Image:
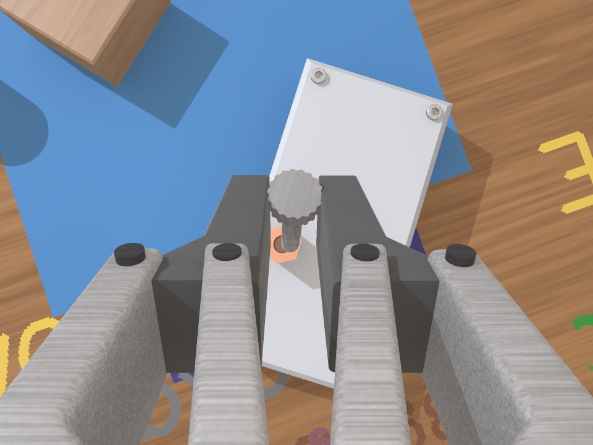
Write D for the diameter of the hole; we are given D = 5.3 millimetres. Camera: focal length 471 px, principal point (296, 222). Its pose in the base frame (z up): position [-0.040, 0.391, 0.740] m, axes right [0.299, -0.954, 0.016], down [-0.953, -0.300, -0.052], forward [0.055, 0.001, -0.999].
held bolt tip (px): (290, 244)
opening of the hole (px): (282, 244)
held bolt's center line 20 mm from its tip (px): (293, 213)
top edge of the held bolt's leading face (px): (290, 236)
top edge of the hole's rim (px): (282, 235)
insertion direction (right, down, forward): [-0.02, 0.05, 1.00]

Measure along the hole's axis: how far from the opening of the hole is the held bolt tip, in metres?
Can't tell exactly when looking along the axis: about 0.0000 to 0.0120 m. A look from the side would settle it.
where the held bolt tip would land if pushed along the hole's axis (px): (290, 244)
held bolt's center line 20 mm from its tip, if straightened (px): (290, 243)
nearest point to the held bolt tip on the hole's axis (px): (281, 244)

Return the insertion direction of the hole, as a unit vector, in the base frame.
[0.00, 0.00, -1.00]

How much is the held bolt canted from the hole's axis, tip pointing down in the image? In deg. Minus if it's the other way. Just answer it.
21

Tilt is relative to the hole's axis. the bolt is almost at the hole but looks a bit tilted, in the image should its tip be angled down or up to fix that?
its tip should be angled up.

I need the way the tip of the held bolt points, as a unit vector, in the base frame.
[-0.35, -0.07, -0.93]

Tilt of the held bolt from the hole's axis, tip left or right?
left

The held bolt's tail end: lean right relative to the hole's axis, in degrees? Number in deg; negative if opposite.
2

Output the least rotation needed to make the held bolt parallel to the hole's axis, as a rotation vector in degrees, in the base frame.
[4, -20, 0]

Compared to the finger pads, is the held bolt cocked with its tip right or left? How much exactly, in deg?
2 degrees left

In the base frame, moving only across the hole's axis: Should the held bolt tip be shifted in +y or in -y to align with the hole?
+y

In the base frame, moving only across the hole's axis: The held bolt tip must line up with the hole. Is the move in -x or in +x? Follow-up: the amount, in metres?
0.0006 m -x
